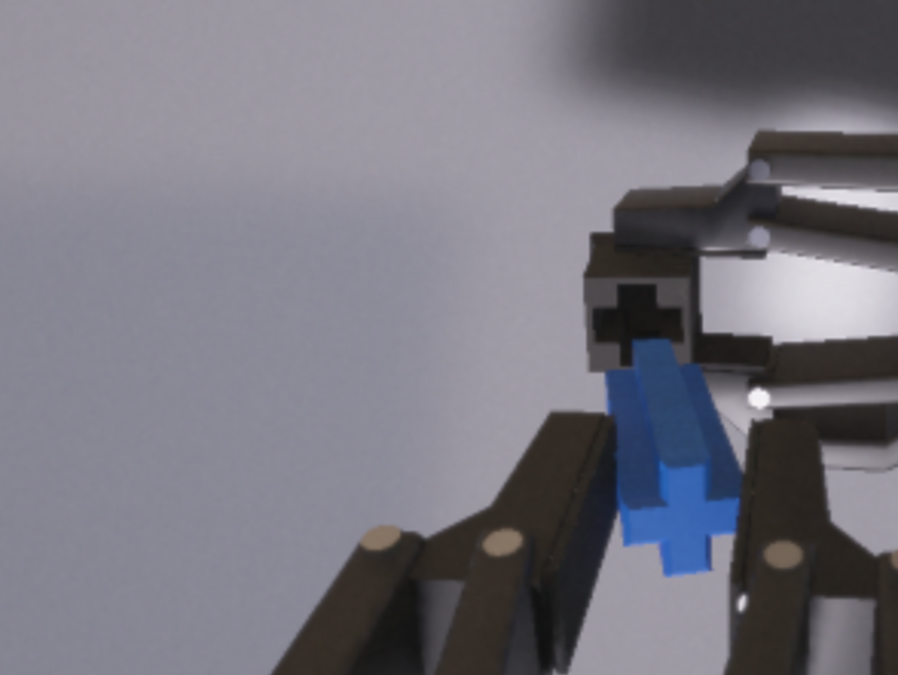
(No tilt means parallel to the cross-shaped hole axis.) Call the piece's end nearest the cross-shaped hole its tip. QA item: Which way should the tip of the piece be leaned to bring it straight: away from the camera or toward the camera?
The tip should be leaned 9° toward the camera.
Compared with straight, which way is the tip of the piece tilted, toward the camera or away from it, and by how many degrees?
Away from the camera, 9°
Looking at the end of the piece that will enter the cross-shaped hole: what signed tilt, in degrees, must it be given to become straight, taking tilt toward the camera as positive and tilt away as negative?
9°
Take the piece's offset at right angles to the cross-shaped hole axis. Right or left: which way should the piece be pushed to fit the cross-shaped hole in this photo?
It should be pushed to the left.
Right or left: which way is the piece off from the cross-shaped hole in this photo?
It's off to the right.
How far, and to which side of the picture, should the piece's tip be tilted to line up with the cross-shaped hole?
8° to the right
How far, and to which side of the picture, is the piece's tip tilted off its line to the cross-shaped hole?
8° to the left
